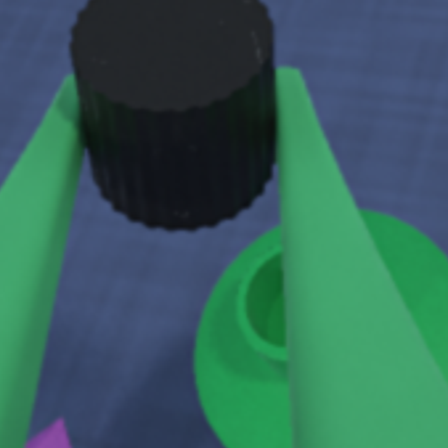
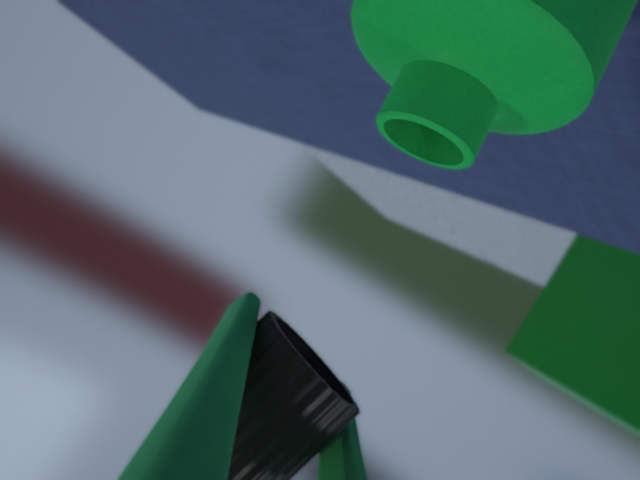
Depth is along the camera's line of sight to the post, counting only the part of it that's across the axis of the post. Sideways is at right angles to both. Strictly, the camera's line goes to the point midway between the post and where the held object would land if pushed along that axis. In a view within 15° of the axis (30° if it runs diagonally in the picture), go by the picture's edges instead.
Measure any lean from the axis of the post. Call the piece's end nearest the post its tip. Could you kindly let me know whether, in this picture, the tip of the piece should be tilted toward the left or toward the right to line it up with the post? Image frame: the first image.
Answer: The tip should be tilted toward the right.
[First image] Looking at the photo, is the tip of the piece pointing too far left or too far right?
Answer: It's pointing too far left.
